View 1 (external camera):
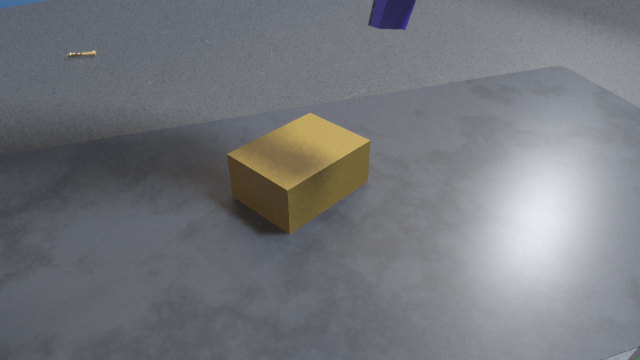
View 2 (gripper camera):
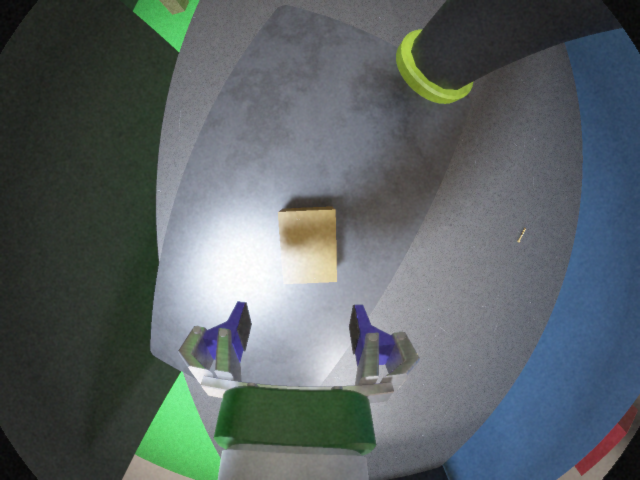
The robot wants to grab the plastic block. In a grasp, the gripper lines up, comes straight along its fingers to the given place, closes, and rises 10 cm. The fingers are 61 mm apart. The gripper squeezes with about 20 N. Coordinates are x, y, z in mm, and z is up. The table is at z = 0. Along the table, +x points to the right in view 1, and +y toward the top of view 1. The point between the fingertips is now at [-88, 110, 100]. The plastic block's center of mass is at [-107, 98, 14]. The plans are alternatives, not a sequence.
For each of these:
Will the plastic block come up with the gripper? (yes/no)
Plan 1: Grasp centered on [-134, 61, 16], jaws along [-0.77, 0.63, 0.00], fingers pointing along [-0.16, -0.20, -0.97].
no
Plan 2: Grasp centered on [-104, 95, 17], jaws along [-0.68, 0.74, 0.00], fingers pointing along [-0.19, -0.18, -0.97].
yes
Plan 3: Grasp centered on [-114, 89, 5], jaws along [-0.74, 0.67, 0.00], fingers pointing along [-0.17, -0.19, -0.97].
yes
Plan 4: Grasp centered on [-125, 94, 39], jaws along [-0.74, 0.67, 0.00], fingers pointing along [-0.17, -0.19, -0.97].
no
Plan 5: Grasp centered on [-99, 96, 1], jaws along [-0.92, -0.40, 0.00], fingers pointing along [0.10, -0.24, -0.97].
no
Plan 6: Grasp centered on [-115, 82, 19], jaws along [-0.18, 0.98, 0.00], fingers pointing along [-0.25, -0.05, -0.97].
no
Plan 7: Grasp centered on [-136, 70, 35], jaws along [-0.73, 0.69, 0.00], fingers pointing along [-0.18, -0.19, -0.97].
no
